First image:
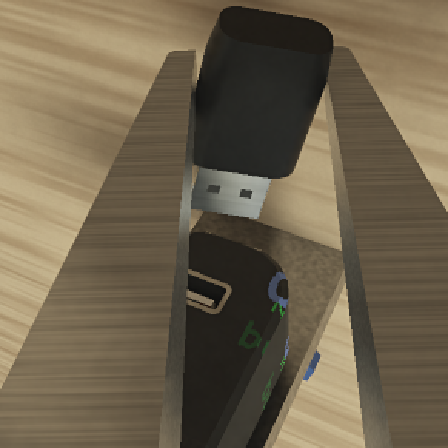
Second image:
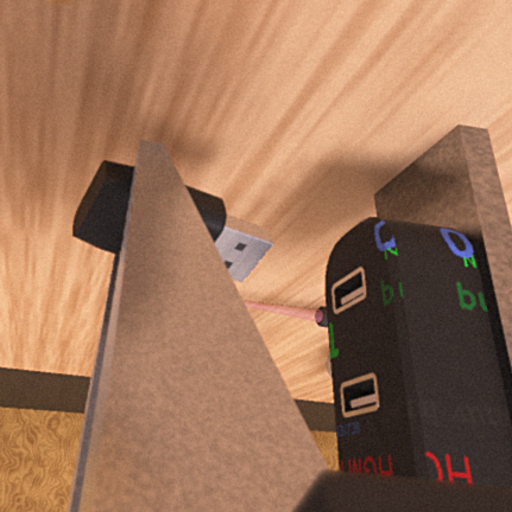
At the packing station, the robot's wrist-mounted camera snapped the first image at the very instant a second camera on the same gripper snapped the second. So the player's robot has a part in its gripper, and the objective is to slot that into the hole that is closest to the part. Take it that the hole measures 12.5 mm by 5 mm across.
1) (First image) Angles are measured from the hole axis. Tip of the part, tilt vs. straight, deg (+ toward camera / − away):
-2°
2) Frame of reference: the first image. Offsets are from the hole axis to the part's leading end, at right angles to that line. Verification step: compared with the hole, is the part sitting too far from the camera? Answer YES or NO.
NO
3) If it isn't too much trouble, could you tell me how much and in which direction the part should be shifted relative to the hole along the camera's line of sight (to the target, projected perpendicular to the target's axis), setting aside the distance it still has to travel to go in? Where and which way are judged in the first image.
1.2 mm away from the camera
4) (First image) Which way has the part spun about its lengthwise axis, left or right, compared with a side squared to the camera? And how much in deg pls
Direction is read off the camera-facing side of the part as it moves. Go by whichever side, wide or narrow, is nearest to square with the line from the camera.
right, 12°
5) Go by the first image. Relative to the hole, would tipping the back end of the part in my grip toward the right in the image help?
No
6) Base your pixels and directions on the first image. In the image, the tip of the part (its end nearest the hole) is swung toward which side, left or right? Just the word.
left
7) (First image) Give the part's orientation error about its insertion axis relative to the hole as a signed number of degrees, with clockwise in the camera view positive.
-26°
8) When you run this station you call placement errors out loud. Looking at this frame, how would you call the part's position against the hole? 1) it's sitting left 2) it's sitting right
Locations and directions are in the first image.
2
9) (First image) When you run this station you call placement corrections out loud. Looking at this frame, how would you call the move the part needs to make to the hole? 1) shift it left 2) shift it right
1
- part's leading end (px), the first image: (222, 204)
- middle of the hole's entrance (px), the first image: (191, 287)
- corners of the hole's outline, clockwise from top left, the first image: (168, 265), (227, 289), (215, 310), (154, 286)
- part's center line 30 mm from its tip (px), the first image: (265, 66)
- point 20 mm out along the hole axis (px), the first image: (183, 213)
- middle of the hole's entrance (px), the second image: (348, 291)
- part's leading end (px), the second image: (256, 256)
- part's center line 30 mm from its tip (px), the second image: (121, 210)
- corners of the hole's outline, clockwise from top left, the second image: (333, 288), (361, 270), (364, 294), (335, 310)
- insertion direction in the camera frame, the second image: [0.98, 0.15, 0.11]
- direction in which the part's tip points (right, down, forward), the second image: [0.91, 0.33, 0.25]
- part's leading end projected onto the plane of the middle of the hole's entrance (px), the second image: (362, 270)
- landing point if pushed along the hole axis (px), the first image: (228, 289)
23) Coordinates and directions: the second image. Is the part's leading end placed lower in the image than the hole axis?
no
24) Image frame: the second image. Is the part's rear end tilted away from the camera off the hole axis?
no
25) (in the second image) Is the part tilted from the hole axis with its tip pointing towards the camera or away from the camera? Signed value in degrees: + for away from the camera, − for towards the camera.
10
